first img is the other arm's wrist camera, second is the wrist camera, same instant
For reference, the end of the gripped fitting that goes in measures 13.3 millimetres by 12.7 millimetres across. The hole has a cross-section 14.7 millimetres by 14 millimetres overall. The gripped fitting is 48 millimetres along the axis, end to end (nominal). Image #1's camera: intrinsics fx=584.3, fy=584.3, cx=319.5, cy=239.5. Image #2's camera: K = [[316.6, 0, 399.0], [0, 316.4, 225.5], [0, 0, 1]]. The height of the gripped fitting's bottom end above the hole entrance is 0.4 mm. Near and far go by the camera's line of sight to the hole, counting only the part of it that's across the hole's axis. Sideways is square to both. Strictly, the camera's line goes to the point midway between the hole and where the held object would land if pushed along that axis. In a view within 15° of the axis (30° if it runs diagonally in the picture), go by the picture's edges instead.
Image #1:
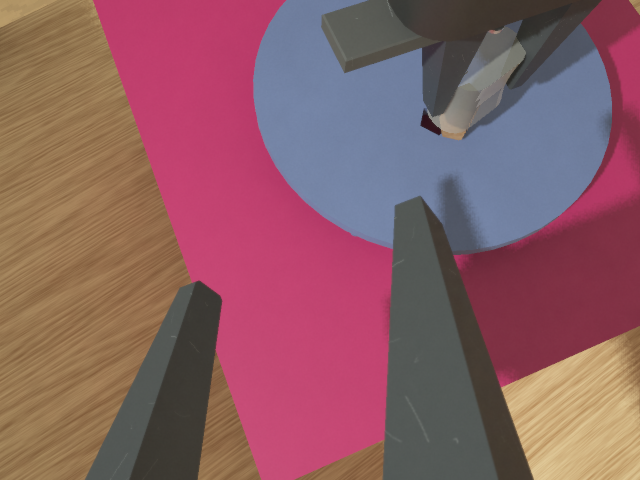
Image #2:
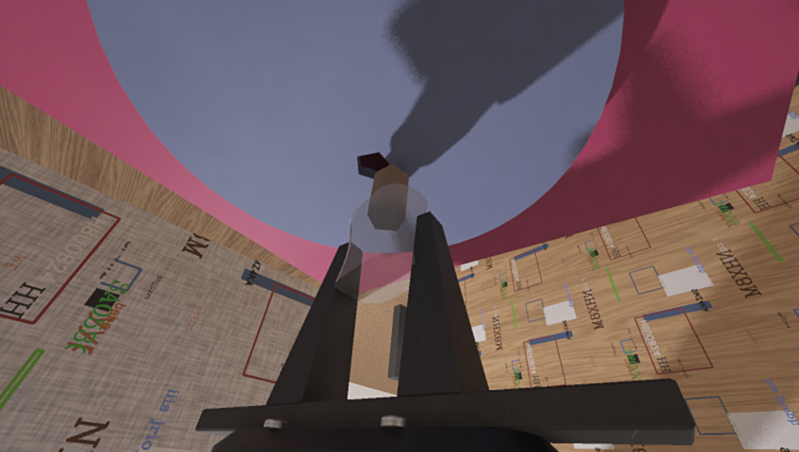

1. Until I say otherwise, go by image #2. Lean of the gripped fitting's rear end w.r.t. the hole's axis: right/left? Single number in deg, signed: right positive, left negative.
0
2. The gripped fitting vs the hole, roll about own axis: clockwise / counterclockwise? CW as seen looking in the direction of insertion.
counterclockwise
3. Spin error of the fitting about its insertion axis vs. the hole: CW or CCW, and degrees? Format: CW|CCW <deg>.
CCW 17
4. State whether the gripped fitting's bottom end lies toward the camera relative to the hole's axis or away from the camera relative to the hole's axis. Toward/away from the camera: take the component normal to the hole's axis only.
away
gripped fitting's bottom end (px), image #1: (452, 129)
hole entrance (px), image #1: (436, 119)
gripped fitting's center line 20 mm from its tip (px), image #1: (464, 102)
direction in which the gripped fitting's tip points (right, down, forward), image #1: [-0.02, 0.35, 0.94]
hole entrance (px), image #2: (373, 166)
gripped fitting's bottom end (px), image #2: (392, 175)
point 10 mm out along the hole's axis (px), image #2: (370, 184)
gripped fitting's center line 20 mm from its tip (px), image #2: (387, 212)
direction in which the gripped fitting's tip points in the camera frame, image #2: [0.08, -0.78, 0.63]
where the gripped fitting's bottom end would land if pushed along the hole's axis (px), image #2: (392, 174)
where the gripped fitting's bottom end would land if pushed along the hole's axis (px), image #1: (452, 130)
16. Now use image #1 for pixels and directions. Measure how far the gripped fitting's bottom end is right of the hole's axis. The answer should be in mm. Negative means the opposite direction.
7.9
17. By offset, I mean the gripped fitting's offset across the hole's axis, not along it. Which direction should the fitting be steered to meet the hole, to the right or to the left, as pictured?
It should be steered to the left.
